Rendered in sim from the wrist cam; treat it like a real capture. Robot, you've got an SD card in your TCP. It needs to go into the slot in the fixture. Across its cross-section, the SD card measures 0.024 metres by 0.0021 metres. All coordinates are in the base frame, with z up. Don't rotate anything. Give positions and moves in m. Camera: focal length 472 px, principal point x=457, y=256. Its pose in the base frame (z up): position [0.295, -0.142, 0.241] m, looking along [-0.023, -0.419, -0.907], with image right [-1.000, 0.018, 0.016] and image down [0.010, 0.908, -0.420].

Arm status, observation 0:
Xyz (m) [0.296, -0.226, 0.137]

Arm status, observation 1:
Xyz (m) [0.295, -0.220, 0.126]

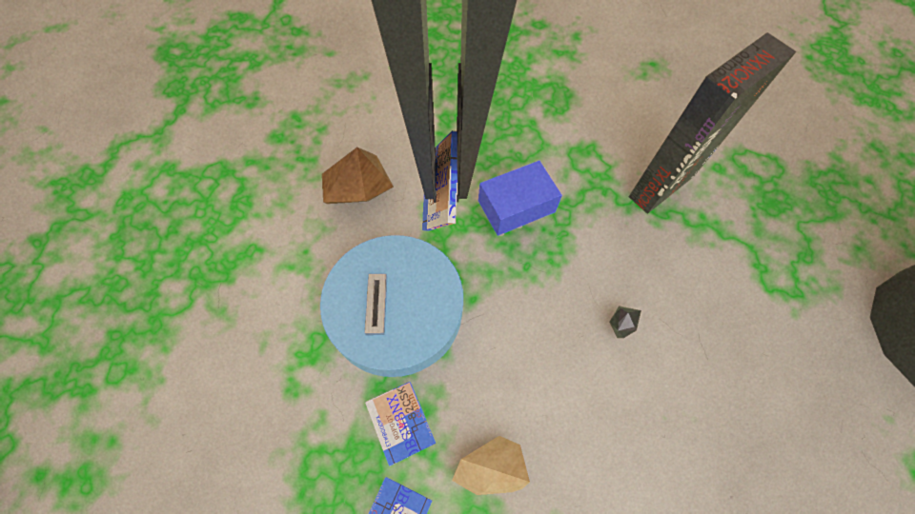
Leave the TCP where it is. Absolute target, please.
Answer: [0.295, -0.220, 0.126]
